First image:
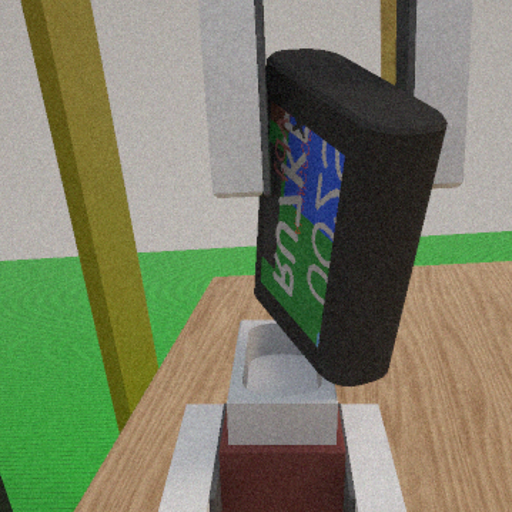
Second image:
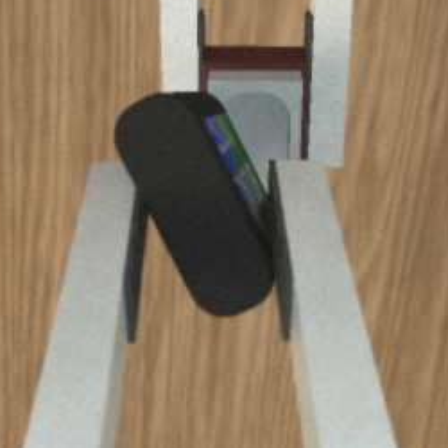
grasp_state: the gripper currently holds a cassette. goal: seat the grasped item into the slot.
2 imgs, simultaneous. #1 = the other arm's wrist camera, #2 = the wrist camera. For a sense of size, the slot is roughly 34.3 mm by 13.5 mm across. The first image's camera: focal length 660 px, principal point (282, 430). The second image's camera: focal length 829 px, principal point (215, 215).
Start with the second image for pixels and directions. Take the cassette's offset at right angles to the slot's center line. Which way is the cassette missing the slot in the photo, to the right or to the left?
It's missing it to the left.
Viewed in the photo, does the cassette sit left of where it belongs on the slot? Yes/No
Yes
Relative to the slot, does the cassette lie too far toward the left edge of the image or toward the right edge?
It lies too far toward the left edge.
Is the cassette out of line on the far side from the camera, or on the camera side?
On the camera side, 2.2 mm.
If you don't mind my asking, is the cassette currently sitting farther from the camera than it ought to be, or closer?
closer
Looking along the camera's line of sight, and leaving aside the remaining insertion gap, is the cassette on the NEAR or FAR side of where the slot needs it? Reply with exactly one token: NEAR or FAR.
NEAR
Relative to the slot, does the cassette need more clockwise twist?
Yes.
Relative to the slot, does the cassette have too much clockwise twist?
No.
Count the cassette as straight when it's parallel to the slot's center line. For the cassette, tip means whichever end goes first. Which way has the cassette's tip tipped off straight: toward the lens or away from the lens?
Away from the lens, by 15.1°.
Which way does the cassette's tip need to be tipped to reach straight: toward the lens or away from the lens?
Toward the lens, by 15.1°.
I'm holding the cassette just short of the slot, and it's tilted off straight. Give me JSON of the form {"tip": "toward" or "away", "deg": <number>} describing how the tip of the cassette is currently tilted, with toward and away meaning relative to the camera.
{"tip": "away", "deg": 15.1}
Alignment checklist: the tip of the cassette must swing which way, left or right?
left
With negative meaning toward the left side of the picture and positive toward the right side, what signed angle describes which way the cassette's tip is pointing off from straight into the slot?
+4.4°
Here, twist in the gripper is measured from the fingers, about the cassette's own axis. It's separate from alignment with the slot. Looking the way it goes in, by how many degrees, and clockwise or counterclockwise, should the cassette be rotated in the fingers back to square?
It should be rotated 26.4° clockwise back to square.
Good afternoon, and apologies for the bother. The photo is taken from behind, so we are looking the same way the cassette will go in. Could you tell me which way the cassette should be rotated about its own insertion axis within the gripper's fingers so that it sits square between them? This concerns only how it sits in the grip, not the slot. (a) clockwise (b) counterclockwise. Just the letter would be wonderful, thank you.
a
